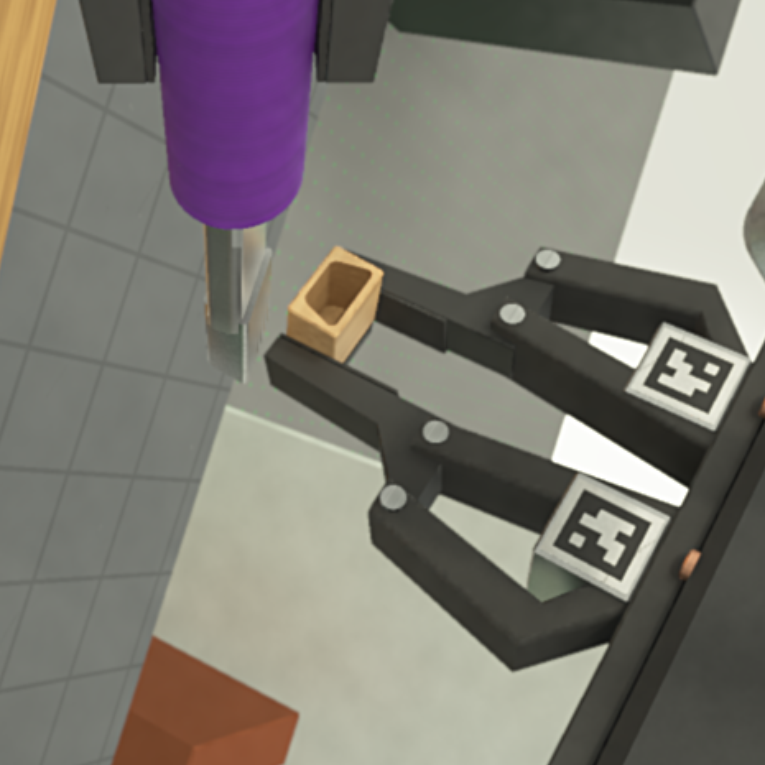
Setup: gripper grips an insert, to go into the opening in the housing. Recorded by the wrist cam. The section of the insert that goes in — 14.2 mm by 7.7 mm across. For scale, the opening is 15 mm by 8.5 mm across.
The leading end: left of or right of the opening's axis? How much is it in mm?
Left, 17.1 mm
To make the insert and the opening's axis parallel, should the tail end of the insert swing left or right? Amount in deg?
0 deg
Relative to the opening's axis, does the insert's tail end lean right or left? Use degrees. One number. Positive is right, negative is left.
0
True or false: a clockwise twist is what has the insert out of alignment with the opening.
False
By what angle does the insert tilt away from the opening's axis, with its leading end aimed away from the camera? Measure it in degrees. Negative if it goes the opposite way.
0
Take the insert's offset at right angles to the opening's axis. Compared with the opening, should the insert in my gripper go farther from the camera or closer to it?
It should go farther from the camera.
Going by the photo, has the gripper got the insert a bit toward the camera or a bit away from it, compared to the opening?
A bit toward the camera, 23.9 mm.
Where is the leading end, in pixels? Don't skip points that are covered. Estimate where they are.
(237, 343)
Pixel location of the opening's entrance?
(335, 289)
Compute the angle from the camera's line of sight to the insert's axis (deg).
28 deg
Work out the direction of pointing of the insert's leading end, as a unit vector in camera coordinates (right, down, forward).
[0.00, 0.50, 0.86]
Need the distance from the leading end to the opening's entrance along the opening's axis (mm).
20.0 mm
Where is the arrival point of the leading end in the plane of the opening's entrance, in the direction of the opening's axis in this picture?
(238, 395)
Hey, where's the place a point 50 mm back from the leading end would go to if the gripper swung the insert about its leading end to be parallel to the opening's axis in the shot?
(233, 160)
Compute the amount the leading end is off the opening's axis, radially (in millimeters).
29.4 mm
